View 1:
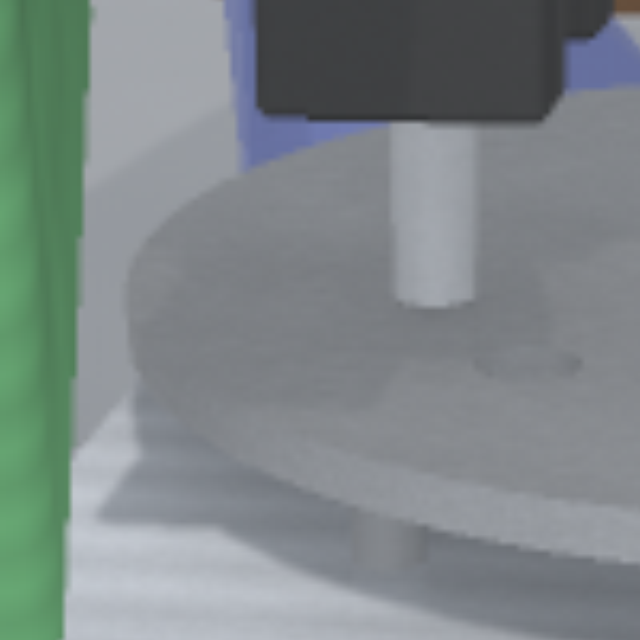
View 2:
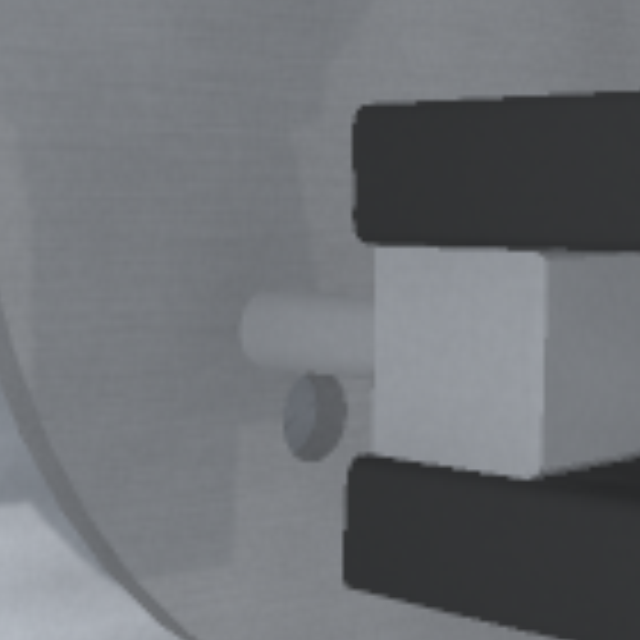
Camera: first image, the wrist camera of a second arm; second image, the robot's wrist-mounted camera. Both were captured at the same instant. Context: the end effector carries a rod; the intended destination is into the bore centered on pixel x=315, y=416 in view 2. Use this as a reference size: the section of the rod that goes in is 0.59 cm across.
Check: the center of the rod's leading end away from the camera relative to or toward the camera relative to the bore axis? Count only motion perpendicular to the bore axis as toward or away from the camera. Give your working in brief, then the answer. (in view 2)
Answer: View 2: leading end at (259, 327), bore at (315, 416)
View 1: leading end at (436, 307), bore at (527, 363)
Let g be the gap along the axis, d the offset away from view 2's camera, and s the offset downward in view 2
s ≈ -6.3 mm
In view 2 it looks -5.3 mm out along the axis: 0.72 g + 0.7 d + 0.02 s = -5.3
In view 1 it looks 4.0 mm out along the axis: 0.95 g - 0.1 d - 0.31 s = 4.0
Solving: g = 1.2 mm, d = -8.7 mm
So: Toward
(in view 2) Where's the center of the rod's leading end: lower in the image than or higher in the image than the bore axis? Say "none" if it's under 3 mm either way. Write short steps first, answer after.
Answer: Leading end at (259, 327), bore at (315, 416)
Gap along the axis ≈ 1.3 mm
Pushed straight in, it lands at (248, 326)
Its miss has a component of 81.1 px up in the image
Scale that way ≈ 12.92 px/mm
Offset = 81.1 / 12.92 = 6.3 mm
So: Higher
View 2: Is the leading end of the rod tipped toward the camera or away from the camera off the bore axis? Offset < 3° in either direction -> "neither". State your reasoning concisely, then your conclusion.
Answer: If it were straight, the rod would be seen about 44° from end-on
It's seen about 44° from end-on
Its back end leans 44 - 44 = 0°
So: neither
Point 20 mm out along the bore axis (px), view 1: (525, 75)
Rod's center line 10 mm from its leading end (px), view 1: (433, 169)
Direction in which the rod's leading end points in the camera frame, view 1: [0.04, 0.93, 0.36]
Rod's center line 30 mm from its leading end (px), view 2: (574, 355)
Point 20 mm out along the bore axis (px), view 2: (508, 443)
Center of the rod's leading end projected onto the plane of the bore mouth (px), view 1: (436, 324)
